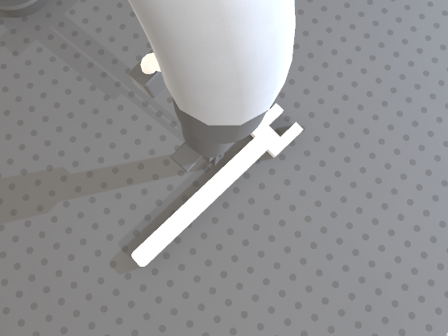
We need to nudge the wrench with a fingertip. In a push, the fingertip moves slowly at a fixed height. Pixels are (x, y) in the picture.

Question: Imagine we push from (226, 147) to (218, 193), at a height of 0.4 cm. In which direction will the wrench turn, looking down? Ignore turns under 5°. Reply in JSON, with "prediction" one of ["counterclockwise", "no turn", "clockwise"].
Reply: {"prediction": "no turn"}
